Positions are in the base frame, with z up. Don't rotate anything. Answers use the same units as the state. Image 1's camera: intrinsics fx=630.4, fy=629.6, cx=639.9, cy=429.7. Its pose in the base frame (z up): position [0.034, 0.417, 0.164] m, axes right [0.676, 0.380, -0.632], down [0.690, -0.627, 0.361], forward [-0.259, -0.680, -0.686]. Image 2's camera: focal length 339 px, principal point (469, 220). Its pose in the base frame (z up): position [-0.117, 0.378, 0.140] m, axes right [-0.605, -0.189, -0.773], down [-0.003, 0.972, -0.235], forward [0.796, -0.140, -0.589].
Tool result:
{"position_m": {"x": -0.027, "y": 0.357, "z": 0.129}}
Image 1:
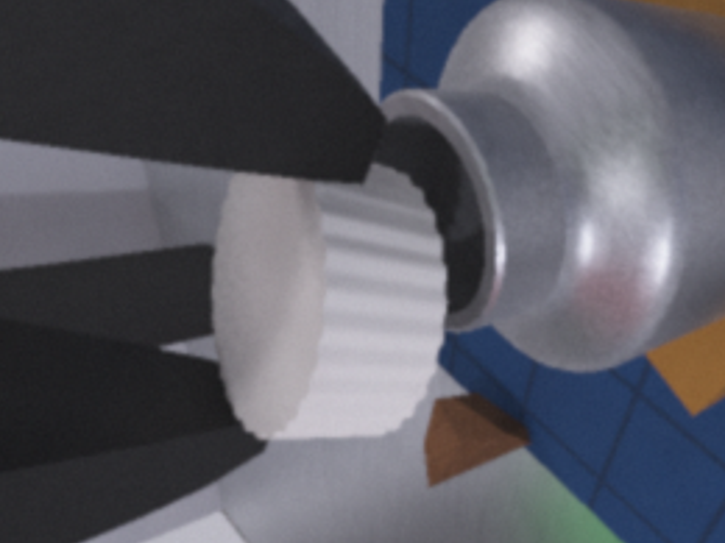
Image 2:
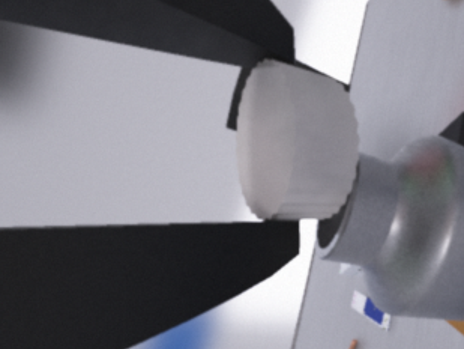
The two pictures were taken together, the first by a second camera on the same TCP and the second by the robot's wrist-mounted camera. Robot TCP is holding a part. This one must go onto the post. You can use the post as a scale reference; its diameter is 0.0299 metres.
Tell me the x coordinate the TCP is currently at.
-0.027
